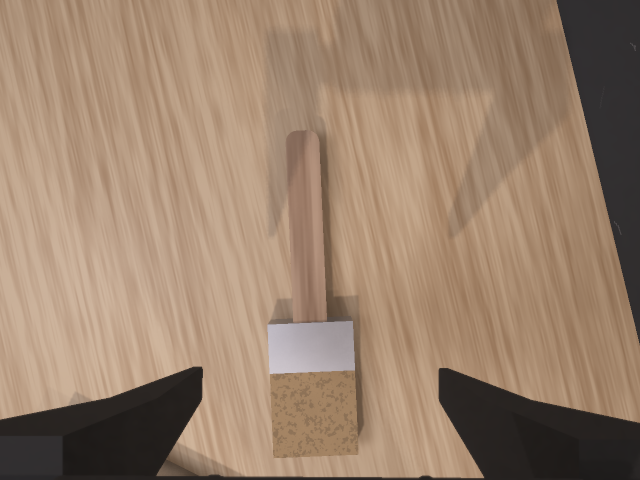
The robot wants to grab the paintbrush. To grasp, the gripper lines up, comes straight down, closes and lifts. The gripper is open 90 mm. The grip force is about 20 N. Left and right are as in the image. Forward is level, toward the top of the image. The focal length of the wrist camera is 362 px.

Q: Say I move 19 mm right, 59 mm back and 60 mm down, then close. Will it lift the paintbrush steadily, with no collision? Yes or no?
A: No
